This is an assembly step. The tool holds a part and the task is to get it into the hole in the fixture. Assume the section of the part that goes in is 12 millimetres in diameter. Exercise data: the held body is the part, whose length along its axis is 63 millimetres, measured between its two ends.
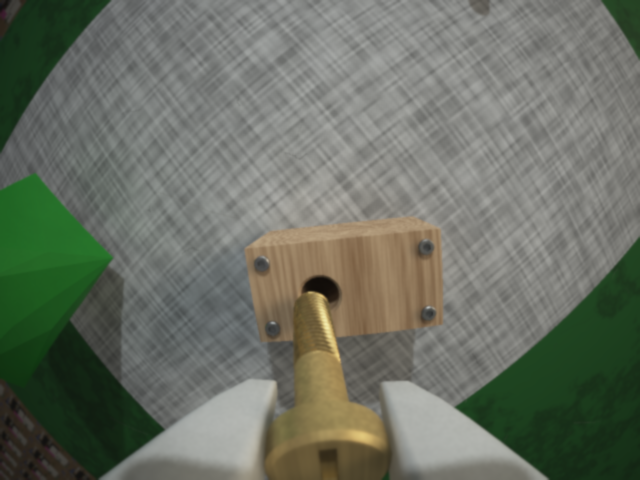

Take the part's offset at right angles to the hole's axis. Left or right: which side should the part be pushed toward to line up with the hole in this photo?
right
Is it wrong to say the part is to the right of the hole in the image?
Yes
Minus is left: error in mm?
-2.1 mm
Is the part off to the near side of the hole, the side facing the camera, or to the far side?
far
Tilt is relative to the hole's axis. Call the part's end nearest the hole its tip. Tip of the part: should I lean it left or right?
Right.
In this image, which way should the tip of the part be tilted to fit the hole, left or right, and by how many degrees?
Right, 8 degrees
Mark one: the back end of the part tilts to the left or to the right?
right
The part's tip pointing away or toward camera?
toward
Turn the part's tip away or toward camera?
away
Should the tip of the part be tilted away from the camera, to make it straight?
Yes
